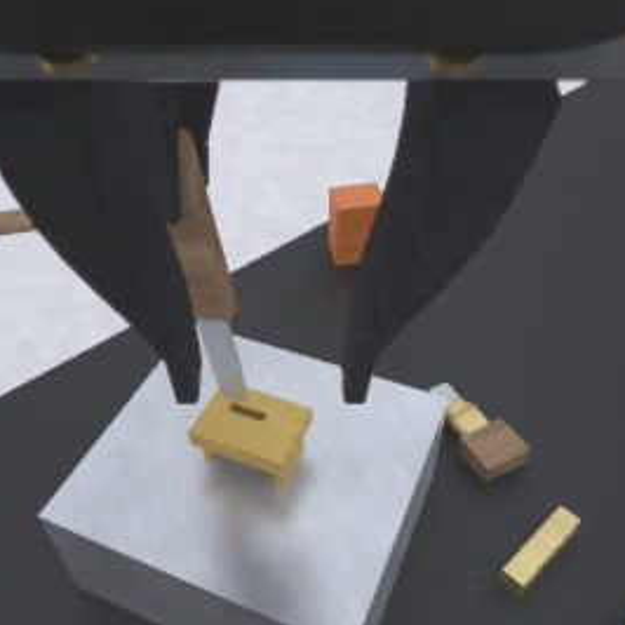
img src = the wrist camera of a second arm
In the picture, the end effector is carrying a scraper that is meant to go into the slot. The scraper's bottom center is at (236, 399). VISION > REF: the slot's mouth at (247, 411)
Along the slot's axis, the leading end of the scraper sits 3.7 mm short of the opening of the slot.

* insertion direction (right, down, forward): [0.04, 0.69, 0.72]
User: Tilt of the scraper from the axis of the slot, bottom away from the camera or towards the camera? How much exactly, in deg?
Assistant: towards, 15°
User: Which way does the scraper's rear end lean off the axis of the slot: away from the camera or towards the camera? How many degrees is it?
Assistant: away, 15°
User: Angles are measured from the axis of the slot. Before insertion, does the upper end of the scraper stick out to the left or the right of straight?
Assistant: left
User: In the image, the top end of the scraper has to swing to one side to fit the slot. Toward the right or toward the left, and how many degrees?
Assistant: Toward the right, 7°
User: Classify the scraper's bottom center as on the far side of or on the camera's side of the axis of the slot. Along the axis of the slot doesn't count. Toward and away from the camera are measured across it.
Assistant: far side
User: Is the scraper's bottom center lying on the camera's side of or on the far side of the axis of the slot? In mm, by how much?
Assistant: far side, 3.4 mm
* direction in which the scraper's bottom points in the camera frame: [0.21, 0.83, 0.52]
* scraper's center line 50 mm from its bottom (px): (199, 278)
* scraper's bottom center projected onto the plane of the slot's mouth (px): (237, 406)
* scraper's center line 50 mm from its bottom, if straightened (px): (221, 295)
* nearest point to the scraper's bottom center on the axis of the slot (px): (246, 405)
